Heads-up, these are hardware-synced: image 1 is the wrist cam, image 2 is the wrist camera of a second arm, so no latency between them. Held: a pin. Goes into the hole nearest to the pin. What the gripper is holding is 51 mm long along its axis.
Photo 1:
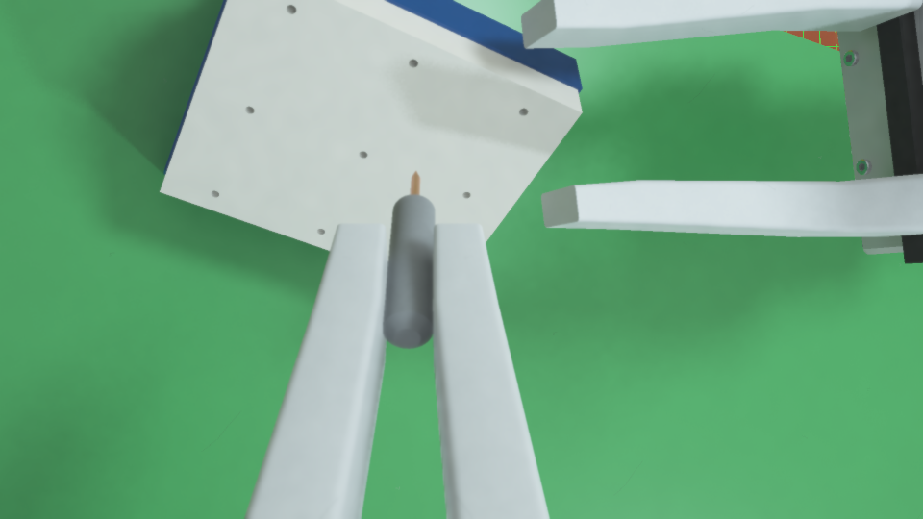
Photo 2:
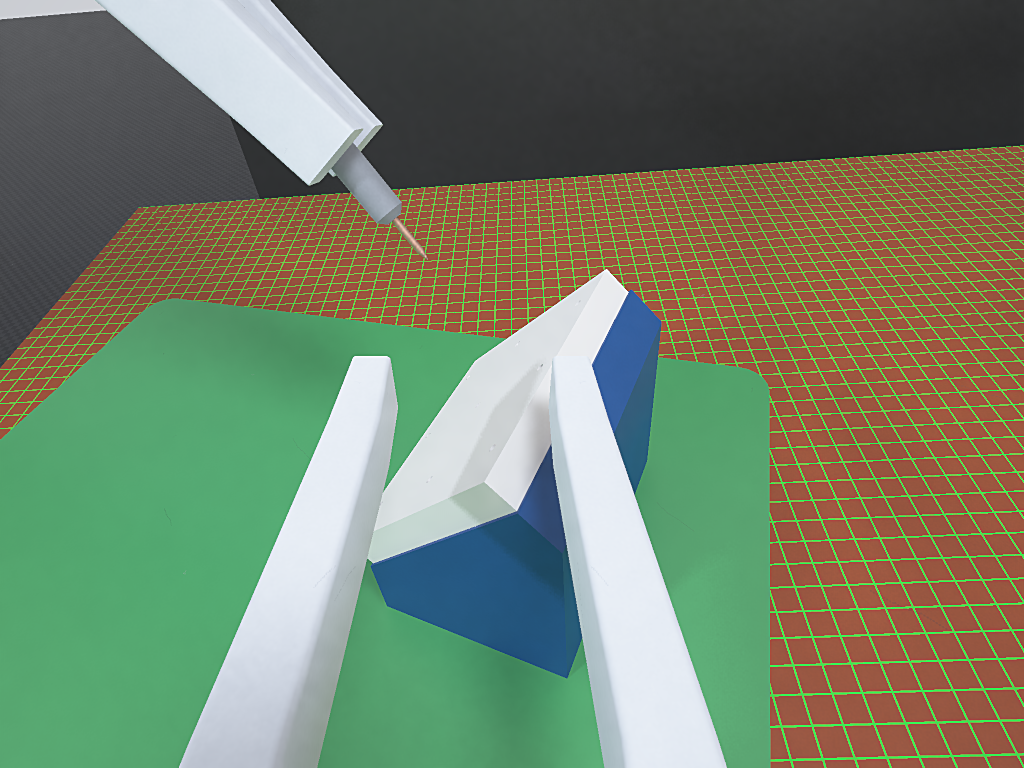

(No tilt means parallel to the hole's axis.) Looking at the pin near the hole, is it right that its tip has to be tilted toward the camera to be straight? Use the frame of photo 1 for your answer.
Yes
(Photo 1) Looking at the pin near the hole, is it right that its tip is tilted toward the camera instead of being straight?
No
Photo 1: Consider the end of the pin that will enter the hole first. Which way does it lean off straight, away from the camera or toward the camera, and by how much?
Away from the camera, 6.5°
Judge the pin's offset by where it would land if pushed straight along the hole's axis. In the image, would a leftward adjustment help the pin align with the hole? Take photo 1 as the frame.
Yes
